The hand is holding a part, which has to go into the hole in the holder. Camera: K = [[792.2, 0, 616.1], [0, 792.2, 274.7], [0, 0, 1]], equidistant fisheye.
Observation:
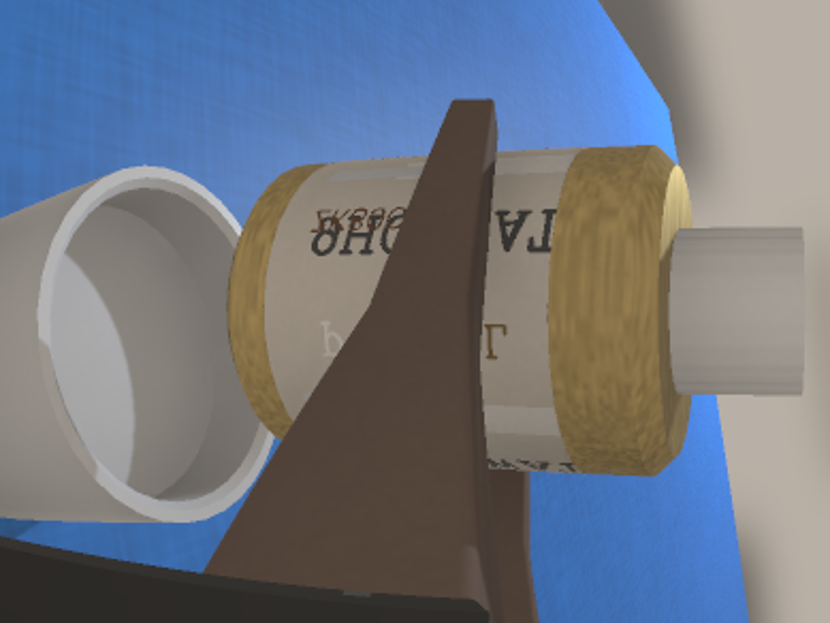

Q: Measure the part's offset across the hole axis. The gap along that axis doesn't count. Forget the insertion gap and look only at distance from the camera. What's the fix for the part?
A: Move it toward the camera.
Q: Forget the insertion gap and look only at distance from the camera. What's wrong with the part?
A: Too far from the camera.
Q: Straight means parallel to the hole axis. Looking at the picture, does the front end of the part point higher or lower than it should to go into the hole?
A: higher
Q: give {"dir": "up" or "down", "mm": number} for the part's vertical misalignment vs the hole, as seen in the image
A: {"dir": "up", "mm": 1}
